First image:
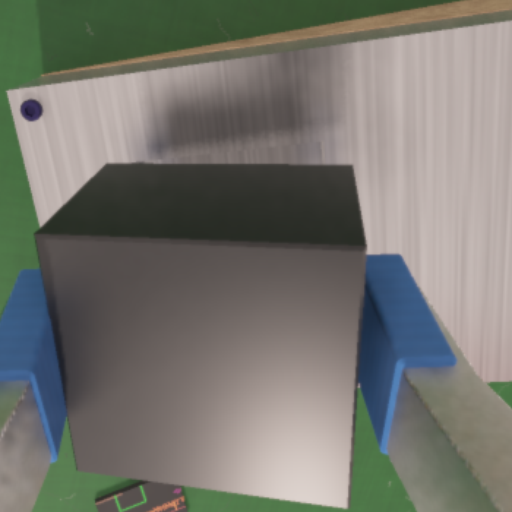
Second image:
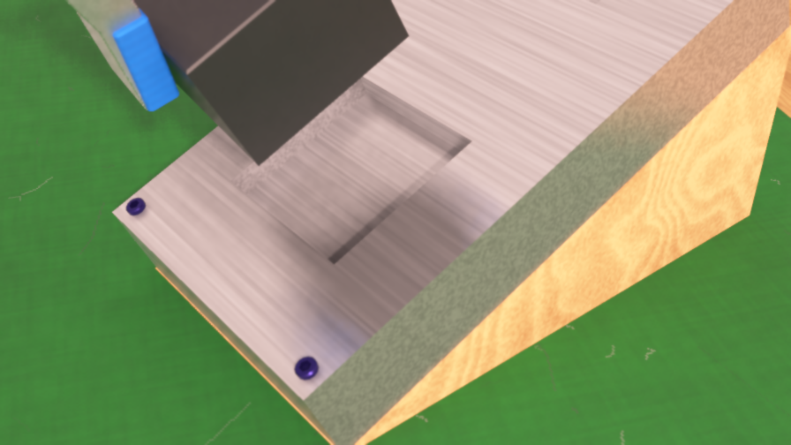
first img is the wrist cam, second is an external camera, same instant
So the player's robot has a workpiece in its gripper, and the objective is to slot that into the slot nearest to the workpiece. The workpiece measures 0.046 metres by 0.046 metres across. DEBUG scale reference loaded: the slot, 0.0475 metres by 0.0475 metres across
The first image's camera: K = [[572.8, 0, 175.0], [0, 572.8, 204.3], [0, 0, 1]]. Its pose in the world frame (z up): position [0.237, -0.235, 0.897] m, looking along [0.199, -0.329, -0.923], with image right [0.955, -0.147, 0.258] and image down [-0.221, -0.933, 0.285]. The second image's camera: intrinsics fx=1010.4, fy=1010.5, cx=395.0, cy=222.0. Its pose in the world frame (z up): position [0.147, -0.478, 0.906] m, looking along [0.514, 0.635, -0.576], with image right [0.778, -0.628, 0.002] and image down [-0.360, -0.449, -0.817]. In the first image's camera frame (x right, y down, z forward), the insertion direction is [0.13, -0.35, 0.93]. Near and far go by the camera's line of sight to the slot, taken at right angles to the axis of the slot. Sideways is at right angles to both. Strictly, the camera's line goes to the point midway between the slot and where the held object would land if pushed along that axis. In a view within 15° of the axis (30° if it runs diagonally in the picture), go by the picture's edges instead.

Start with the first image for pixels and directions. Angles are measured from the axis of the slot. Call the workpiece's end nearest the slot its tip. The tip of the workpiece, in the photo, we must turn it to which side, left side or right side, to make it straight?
left

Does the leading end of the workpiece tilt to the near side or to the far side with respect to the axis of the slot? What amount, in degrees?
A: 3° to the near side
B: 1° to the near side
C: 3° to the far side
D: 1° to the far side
A

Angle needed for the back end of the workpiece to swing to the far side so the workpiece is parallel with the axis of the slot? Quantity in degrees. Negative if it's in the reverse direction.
-3

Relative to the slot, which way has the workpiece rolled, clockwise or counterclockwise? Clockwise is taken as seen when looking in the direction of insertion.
Clockwise

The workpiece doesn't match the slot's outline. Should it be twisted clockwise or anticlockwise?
anticlockwise

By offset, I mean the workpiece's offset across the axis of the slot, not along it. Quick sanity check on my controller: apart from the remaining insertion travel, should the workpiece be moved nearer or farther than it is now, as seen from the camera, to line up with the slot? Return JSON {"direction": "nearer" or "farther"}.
{"direction": "farther"}

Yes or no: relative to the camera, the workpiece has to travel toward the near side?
No
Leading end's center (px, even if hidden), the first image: (228, 271)
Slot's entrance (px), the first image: (235, 240)
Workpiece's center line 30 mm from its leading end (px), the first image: (201, 366)
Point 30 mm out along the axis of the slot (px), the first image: (231, 298)
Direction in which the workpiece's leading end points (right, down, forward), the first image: [0.22, -0.39, 0.90]
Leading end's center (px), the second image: (284, 59)
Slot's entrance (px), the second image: (347, 161)
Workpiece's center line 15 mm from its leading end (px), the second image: (256, 16)
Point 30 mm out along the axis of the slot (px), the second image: (305, 79)
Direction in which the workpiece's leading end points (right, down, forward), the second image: [0.35, 0.53, 0.77]
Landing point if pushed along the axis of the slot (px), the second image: (330, 149)
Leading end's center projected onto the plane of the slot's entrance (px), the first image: (233, 212)

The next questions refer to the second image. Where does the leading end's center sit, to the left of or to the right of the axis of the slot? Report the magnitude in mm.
Left, 2.4 mm

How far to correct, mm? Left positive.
-2.4 mm
